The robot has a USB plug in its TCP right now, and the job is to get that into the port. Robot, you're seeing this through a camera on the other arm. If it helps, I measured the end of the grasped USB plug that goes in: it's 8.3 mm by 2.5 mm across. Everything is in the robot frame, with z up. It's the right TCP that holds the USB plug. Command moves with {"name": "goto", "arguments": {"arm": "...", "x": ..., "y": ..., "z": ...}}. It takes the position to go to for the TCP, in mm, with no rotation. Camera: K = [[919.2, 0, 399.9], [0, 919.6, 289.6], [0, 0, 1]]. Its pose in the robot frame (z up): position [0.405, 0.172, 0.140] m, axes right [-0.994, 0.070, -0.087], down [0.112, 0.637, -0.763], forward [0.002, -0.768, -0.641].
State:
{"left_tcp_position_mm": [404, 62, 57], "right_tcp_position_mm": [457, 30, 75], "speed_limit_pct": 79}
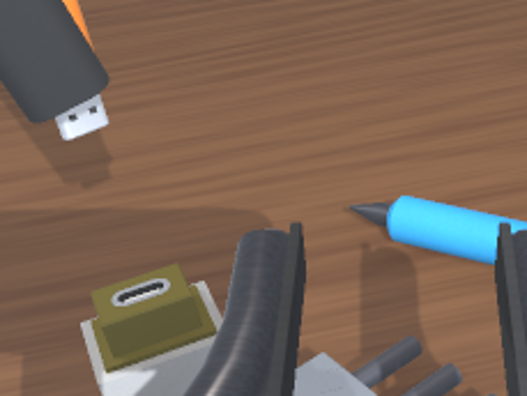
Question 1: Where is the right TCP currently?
[457, 30, 75]
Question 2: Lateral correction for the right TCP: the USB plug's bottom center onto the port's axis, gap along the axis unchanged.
{"name": "goto", "arguments": {"arm": "right", "x": 454, "y": 38, "z": 75}}
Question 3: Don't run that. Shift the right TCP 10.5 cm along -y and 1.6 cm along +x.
{"name": "goto", "arguments": {"arm": "right", "x": 473, "y": -75, "z": 75}}
